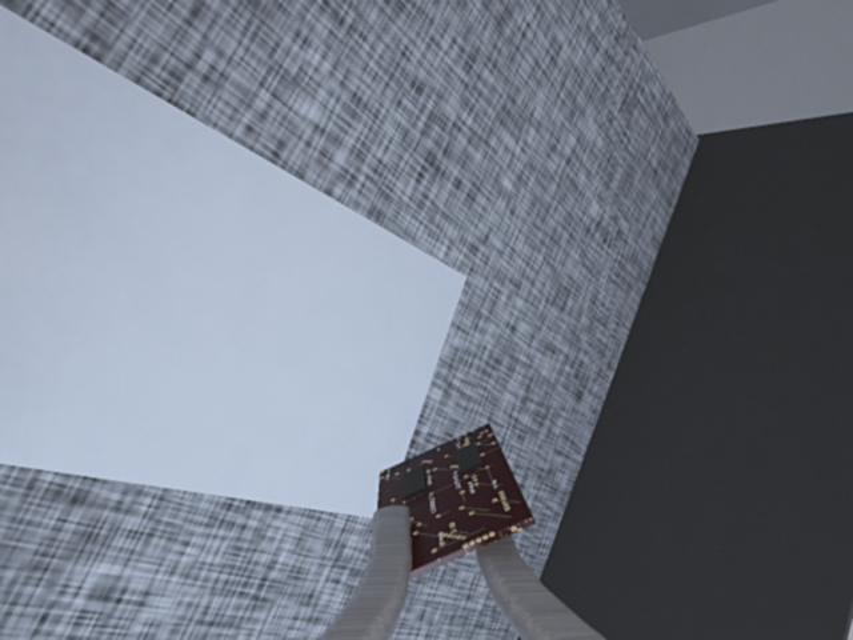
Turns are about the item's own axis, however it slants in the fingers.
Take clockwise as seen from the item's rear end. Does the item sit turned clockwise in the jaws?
no
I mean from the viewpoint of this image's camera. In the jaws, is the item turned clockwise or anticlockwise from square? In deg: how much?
anticlockwise, 24 deg
